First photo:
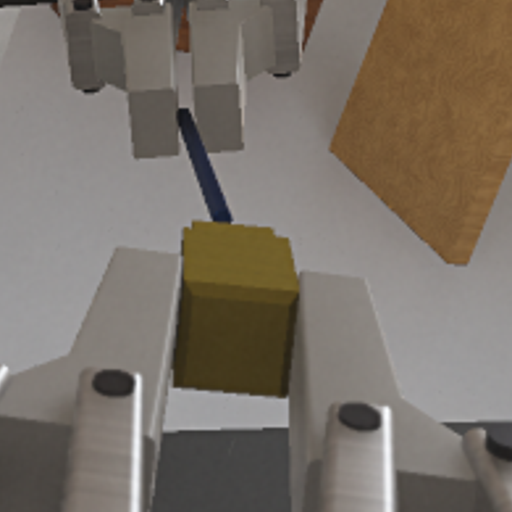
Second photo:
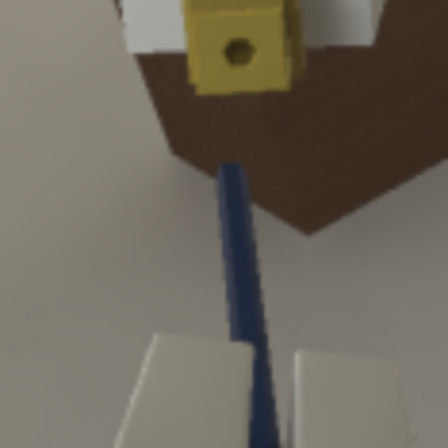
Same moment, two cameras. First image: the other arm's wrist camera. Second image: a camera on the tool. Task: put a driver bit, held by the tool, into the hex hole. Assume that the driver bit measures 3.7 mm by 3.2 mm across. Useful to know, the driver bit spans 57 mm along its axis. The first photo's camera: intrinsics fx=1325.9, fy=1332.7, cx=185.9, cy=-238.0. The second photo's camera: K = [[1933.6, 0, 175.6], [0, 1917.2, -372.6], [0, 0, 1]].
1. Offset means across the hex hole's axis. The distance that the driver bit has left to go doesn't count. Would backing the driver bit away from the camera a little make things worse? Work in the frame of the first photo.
Yes
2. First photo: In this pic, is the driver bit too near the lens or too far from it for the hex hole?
Too far
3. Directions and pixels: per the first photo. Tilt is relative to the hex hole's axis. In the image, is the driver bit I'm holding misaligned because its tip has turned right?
Yes
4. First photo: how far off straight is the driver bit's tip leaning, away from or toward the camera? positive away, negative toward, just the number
-2°
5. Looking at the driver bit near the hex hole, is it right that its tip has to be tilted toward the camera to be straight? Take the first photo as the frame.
No
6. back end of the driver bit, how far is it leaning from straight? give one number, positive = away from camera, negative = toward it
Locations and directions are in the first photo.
+2°
